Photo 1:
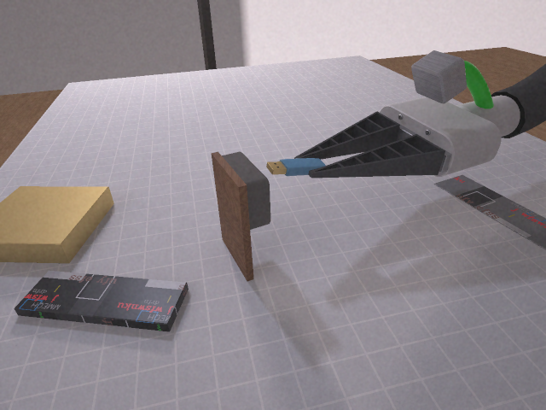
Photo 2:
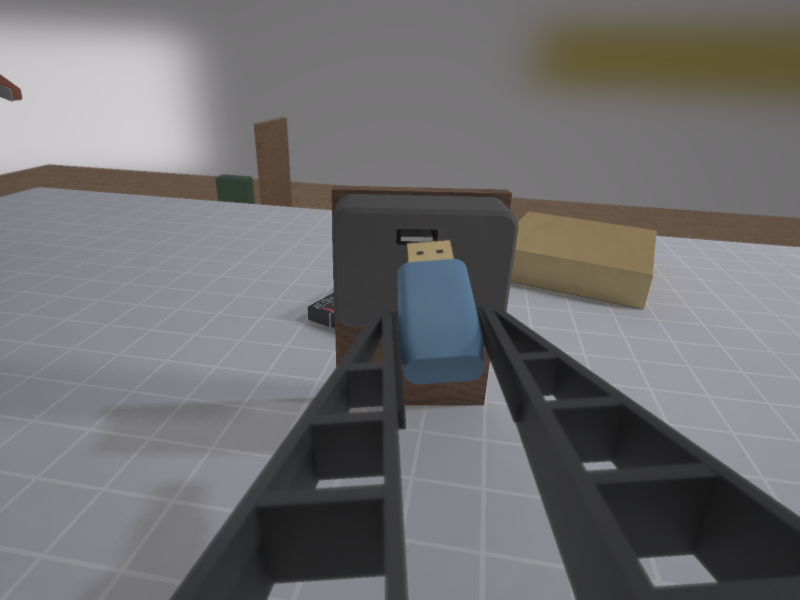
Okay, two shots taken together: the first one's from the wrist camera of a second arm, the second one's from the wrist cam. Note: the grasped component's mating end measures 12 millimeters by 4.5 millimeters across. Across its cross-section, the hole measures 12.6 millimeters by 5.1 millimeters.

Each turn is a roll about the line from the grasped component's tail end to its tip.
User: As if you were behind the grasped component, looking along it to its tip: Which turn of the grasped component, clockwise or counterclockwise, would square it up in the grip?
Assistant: Clockwise

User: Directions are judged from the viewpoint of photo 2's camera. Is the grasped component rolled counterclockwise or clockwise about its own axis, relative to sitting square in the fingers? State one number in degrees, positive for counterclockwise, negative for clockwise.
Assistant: 2
